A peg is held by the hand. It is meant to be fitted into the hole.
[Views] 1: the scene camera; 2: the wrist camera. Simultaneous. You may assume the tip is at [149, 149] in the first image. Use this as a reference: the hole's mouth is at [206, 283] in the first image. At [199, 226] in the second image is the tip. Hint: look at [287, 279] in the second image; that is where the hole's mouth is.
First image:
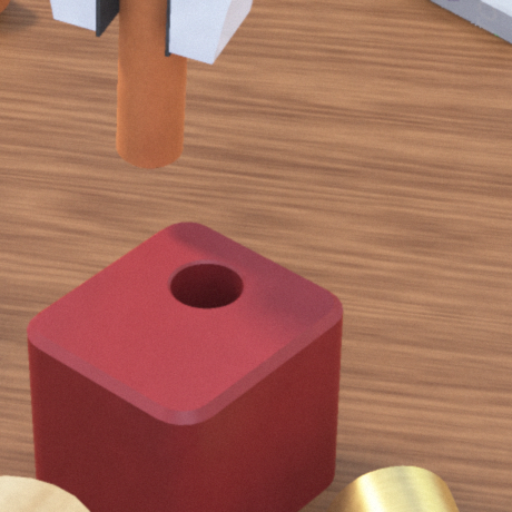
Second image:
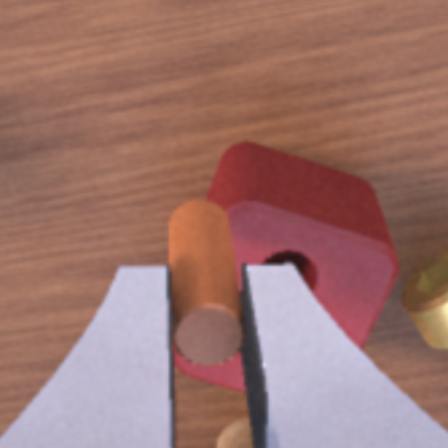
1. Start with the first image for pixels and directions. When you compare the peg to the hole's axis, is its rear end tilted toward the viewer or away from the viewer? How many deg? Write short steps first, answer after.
If it were straight, the peg would be seen about 55° from end-on
It's seen about 51° from end-on
Its rear end leans 55 - 51 = 4° toward the viewer, so its tip points away from the viewer
So: 4° toward
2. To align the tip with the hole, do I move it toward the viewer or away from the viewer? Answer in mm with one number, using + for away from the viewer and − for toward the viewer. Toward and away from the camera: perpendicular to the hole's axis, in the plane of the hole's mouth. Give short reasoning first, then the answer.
The first image: tip at [149, 149], hole at [206, 283]
The second image: tip at [199, 226], hole at [287, 279]
Let g be the gap along the axis, d the offset away from the first image's camera, and s the offset to the right in the first image
s ≈ -8.0 mm
In the first image it looks 19.4 mm out along the axis: 0.78 g + 0.62 d + 0.01 s = 19.4
In the second image it looks -9.9 mm out along the axis: 0.44 g - 0.86 d - 0.25 s = -9.9
Solving: g = 9.9 mm, d = 18.9 mm
So: -18.9
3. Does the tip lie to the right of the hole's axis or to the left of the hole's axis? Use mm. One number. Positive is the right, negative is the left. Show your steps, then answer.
Tip at [149, 149], hole at [206, 283]
Gap along the axis ≈ 10.0 mm
Pushed straight in, it lands at [150, 205]
Its miss has a component of 55.7 px to the left
Scale that way ≈ 6.94 px/mm
Offset = 55.7 / 6.94 = 8.0 mm
So: -8.0
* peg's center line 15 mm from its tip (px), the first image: [152, 65]
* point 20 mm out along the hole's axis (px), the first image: [207, 167]
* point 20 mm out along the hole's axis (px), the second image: [293, 336]
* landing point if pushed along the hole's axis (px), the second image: [200, 202]
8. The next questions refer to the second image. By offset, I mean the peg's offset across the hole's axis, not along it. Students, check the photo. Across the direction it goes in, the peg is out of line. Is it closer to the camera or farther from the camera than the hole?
Closer
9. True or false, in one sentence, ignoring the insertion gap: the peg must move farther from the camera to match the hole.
True, it must move farther from the camera.
